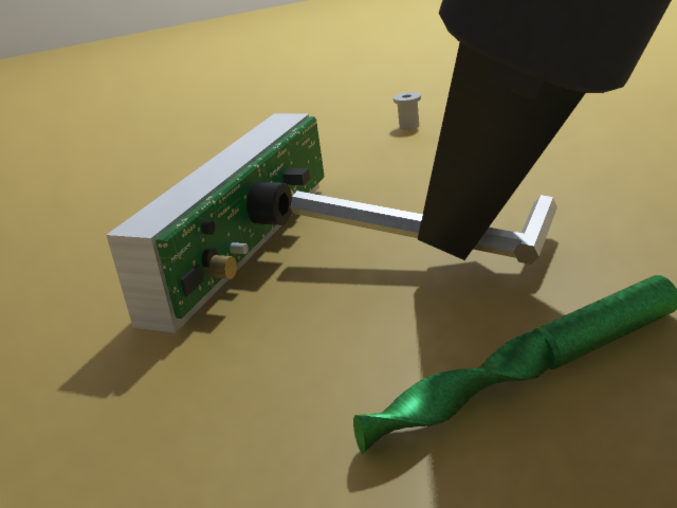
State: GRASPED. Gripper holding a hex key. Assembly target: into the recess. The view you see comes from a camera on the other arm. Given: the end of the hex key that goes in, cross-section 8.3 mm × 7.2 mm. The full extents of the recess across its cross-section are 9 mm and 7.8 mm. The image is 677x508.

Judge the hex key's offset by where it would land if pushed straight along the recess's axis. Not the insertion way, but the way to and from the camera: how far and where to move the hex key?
2.3 mm closer to the camera
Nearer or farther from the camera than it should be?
farther
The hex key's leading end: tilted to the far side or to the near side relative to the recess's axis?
near side
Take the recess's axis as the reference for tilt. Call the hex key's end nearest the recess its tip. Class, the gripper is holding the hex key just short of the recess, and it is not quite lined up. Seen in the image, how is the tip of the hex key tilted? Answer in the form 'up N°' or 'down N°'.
up 8°
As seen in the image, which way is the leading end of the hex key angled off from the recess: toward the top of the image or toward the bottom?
top
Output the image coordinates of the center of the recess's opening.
(283, 204)
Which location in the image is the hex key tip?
(294, 202)
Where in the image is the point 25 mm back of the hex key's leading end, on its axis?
(358, 214)
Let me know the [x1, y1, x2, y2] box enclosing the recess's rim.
[278, 192, 288, 215]
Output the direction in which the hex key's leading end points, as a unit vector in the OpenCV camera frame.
[-0.92, -0.20, 0.34]
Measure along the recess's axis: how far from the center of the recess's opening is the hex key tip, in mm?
2.9 mm
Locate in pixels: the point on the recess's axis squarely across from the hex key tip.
(291, 204)
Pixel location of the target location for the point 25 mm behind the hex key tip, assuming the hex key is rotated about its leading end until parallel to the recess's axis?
(358, 205)
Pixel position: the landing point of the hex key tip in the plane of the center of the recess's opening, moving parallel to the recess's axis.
(286, 201)
